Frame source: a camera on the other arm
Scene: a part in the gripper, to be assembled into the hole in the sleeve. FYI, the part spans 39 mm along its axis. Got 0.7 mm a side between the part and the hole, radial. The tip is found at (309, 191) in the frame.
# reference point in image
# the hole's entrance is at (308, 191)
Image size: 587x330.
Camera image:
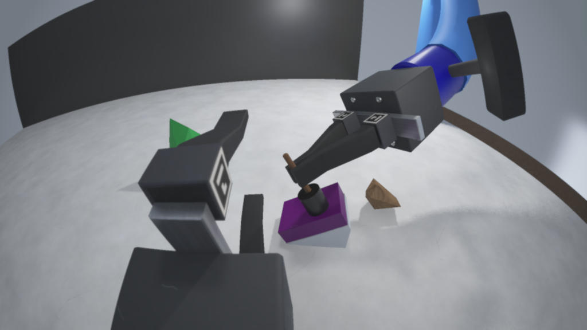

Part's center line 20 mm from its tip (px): (297, 173)
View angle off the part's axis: 57 deg
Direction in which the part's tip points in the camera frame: [0.50, 0.76, 0.42]
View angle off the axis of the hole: 58 deg
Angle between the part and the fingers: 94 deg
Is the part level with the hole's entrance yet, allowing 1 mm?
Yes
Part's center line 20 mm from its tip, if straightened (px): (297, 172)
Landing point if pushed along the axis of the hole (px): (309, 191)
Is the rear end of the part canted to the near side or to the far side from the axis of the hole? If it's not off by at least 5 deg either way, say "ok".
ok
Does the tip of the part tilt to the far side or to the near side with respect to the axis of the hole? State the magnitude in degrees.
0 deg
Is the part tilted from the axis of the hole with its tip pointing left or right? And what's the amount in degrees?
2 deg right
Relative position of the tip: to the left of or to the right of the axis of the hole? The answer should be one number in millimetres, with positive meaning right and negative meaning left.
0.6
